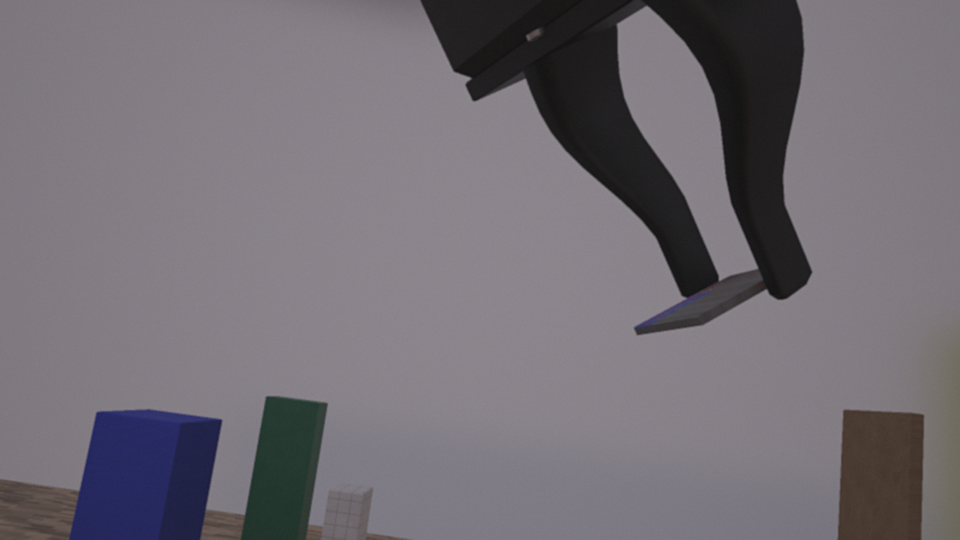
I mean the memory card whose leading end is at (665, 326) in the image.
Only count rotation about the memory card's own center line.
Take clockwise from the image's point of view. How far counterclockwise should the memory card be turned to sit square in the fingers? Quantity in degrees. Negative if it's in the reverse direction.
-8.0
